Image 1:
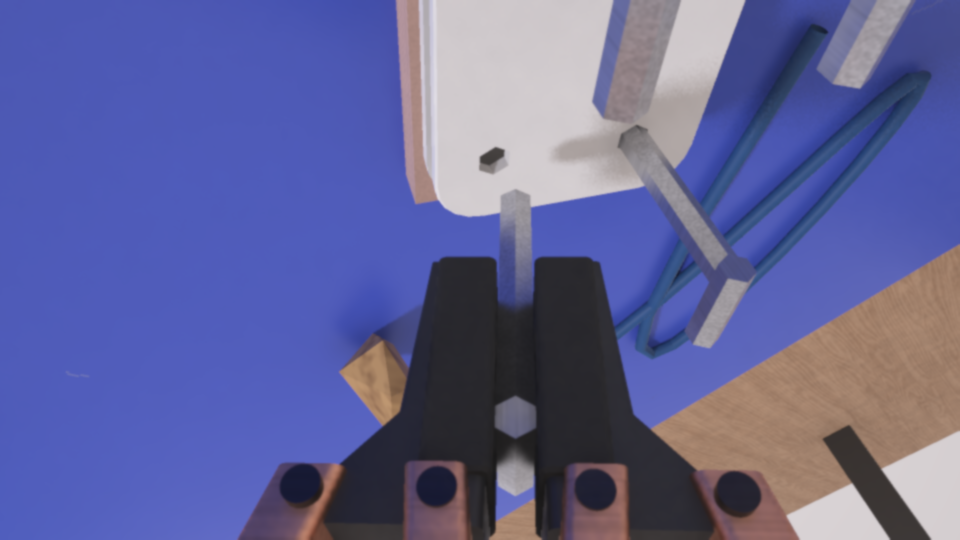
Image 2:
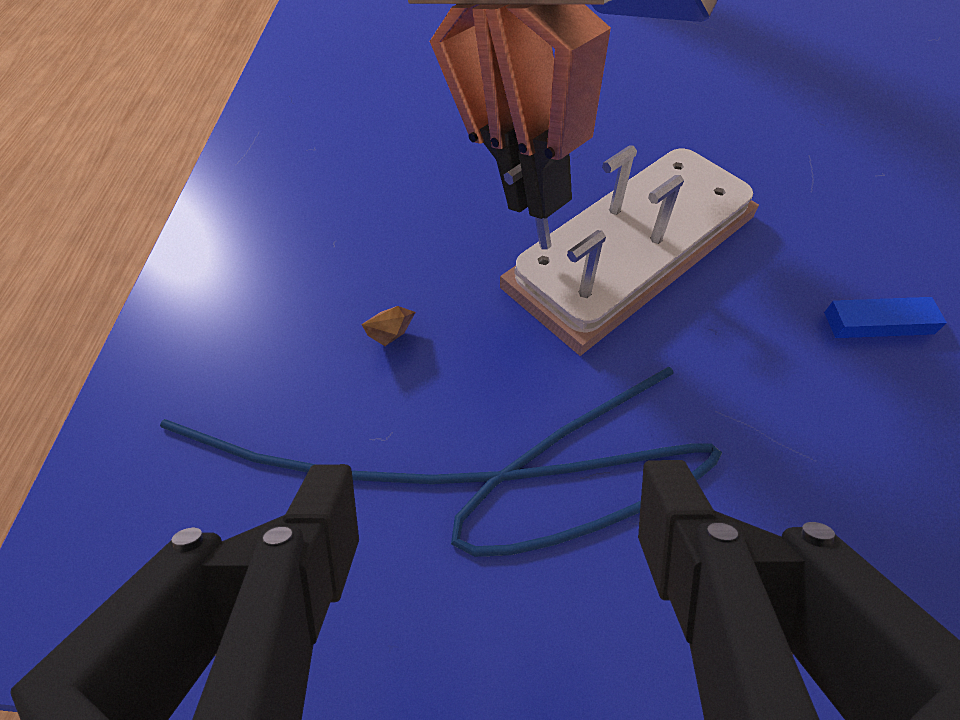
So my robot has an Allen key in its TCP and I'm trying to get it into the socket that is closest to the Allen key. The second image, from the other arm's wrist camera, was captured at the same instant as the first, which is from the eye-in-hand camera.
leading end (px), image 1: (515, 200)
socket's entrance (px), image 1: (494, 161)
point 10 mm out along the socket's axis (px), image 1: (510, 195)
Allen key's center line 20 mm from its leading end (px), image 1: (515, 282)
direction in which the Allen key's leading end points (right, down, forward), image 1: [0.04, -0.75, 0.66]
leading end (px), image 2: (545, 247)
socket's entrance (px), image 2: (543, 260)
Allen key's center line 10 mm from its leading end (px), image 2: (543, 230)
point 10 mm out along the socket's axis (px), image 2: (545, 247)
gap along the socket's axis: 11.0 mm
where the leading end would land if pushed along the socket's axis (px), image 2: (544, 261)
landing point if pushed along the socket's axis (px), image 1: (497, 162)
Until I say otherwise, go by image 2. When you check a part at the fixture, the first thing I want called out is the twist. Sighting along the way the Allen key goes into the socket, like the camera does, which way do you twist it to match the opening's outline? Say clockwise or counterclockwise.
clockwise
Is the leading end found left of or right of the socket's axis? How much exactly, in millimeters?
0.2 mm right
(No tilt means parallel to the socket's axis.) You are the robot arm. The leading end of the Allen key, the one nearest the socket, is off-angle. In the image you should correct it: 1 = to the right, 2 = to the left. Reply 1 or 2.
2
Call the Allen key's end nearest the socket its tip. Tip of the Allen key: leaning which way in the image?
Right
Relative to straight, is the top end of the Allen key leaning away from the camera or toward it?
It leans 13 degrees away from the camera.
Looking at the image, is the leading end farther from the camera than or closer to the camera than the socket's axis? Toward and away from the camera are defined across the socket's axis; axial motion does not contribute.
closer
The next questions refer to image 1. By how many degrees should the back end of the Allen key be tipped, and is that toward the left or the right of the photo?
17°, toward the right.
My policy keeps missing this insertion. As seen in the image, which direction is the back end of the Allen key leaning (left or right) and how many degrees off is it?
Left, 17 degrees
